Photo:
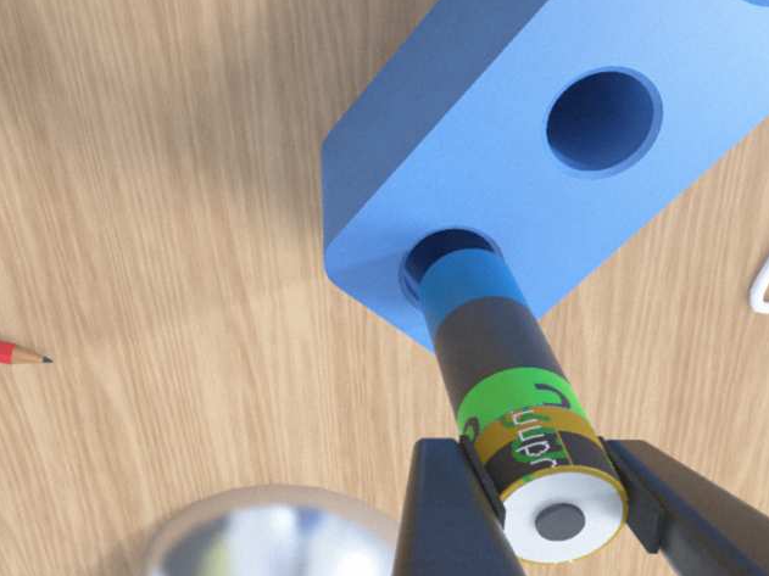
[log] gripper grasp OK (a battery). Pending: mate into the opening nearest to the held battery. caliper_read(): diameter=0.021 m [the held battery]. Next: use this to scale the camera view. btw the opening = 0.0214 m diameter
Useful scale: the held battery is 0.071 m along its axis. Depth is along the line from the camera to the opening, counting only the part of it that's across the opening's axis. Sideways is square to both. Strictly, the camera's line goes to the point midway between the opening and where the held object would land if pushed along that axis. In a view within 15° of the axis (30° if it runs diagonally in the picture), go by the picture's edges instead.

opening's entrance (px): [451, 273]
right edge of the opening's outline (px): [497, 259]
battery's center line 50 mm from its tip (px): [524, 434]
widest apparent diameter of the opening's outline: 95 px
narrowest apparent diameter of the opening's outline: 80 px
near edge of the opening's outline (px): [439, 233]
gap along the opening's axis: 6.9 mm
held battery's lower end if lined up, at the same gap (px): [455, 288]
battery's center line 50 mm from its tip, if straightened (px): [511, 434]
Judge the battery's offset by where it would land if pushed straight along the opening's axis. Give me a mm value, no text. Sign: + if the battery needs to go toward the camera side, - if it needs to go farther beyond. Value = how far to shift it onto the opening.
1.2
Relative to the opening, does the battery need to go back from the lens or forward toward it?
Forward toward the lens, 1.2 mm.
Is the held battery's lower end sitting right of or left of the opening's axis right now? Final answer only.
right
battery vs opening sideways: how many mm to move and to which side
2.0 mm, left
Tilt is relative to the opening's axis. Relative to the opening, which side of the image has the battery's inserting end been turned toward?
Left
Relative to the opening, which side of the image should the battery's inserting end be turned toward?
Right
